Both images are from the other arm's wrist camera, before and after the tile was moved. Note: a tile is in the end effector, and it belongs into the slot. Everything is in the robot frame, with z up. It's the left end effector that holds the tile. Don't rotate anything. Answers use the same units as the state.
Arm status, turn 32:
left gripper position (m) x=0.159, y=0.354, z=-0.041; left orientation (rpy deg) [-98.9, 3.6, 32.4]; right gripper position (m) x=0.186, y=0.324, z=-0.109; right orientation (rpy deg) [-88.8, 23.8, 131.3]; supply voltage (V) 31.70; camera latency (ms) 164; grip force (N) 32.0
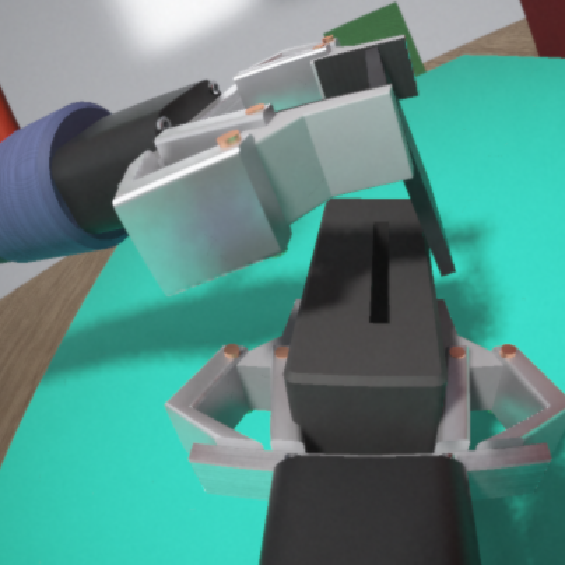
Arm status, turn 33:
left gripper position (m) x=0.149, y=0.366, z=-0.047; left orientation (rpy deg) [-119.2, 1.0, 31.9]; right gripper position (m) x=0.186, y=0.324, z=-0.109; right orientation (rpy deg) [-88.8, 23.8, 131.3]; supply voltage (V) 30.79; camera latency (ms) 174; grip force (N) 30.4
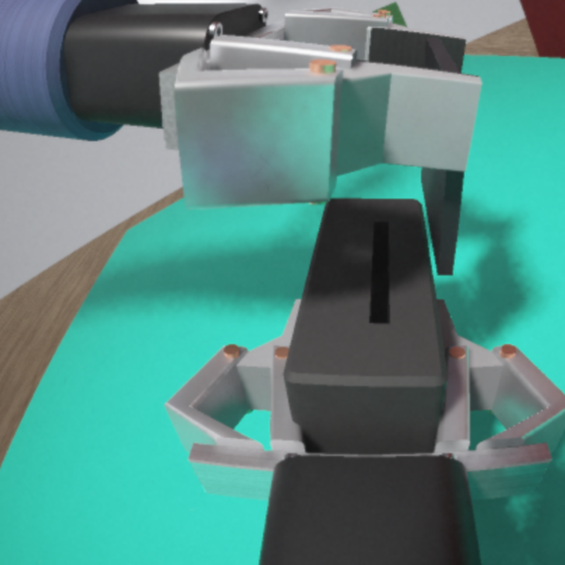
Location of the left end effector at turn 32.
x=0.159, y=0.354, z=-0.041

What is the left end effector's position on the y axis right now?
0.366
